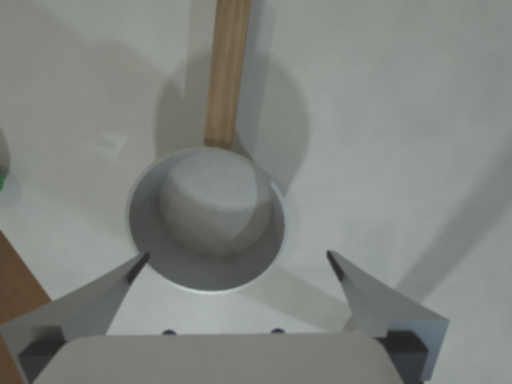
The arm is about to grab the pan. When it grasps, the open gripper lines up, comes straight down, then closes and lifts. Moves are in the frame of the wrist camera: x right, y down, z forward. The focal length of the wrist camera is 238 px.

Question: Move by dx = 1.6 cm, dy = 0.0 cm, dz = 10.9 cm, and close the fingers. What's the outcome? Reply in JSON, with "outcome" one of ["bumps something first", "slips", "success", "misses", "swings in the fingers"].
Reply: {"outcome": "swings in the fingers"}

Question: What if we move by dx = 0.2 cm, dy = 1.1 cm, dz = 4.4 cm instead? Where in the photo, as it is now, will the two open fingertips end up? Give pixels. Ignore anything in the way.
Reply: [177, 254] and [312, 253]

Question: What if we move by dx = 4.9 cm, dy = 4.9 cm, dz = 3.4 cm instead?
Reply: [235, 308] and [377, 306]

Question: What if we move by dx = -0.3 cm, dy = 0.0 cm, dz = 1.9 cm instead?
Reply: [157, 247] and [313, 245]

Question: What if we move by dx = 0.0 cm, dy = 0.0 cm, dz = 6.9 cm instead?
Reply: [184, 234] and [303, 233]
